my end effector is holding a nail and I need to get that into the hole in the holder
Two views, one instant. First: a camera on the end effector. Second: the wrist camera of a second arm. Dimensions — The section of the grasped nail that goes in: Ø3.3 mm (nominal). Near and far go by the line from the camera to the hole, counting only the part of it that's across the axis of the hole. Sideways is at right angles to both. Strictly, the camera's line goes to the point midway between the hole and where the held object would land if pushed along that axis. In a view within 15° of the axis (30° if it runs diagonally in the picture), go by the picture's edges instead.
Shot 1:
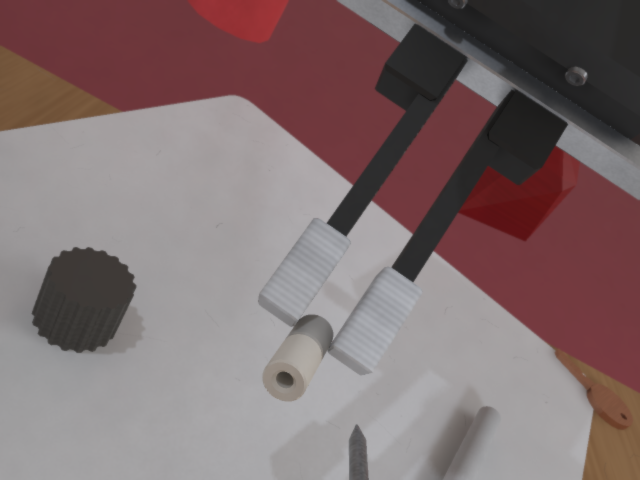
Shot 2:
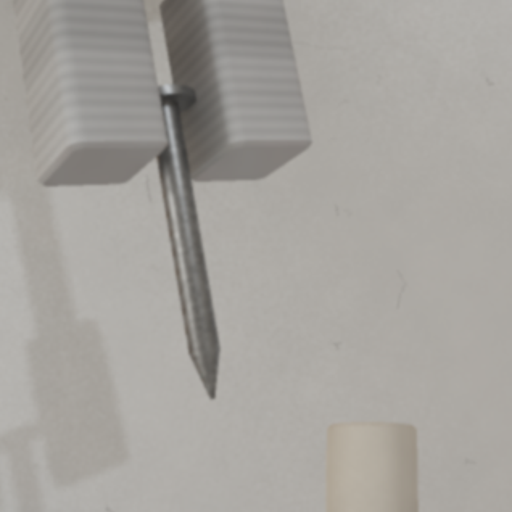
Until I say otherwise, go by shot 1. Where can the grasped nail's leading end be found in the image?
(356, 425)
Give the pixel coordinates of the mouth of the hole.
(283, 381)
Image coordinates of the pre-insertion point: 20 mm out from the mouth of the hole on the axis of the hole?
(246, 441)
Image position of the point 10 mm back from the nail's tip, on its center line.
(358, 459)
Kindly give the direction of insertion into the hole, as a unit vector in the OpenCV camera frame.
[0.25, -0.28, 0.92]
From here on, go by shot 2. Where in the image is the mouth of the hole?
(371, 425)
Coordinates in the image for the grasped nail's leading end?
(212, 399)
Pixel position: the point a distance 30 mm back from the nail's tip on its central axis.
(166, 121)
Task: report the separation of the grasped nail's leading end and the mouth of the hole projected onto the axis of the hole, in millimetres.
2 mm
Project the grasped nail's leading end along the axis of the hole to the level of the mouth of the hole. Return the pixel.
(211, 421)
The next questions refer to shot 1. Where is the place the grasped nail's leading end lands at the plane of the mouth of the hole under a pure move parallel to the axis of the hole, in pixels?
(359, 418)
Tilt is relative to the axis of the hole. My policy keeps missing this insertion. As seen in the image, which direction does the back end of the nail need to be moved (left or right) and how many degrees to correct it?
Left, 12.5 degrees
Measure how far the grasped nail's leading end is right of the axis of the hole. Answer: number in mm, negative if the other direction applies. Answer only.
16
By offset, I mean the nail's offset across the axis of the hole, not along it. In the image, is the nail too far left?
No
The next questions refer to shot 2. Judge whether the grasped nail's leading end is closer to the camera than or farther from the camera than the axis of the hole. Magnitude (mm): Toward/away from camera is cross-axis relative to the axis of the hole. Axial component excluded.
closer, 2 mm
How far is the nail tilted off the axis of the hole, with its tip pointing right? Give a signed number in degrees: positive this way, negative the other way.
12.1
